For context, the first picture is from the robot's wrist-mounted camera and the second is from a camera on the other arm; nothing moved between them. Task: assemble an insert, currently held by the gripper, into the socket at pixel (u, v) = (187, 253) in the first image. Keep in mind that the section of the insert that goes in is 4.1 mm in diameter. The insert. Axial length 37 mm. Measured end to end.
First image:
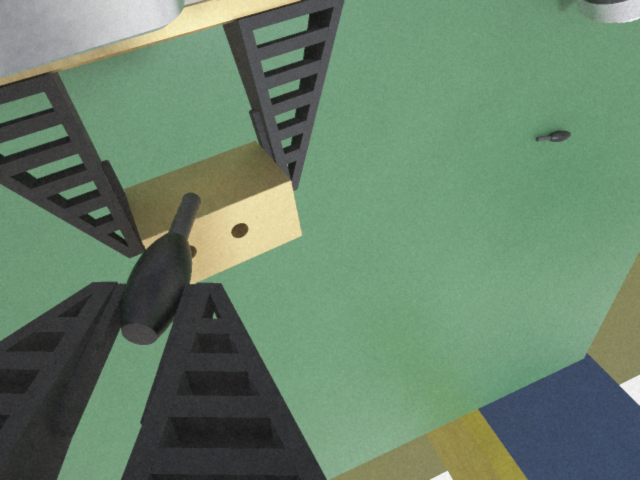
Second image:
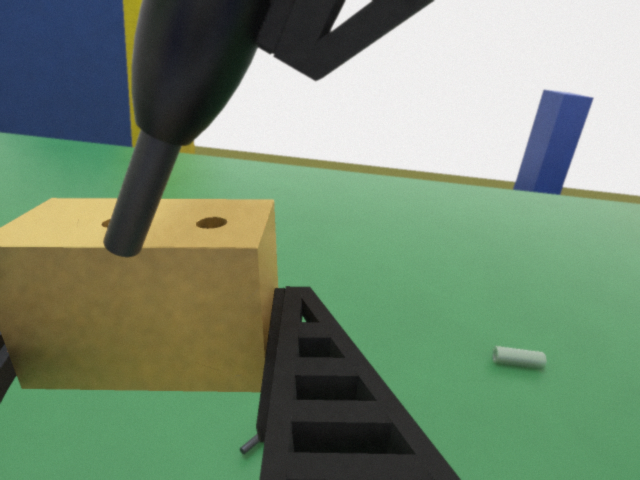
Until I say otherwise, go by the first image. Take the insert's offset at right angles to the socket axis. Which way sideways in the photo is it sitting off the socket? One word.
right
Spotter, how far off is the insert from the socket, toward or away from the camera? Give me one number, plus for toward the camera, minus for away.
+16.4 mm
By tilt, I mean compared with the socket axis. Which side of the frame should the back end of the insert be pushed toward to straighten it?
Right
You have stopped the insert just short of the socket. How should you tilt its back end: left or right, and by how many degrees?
Right, 28°
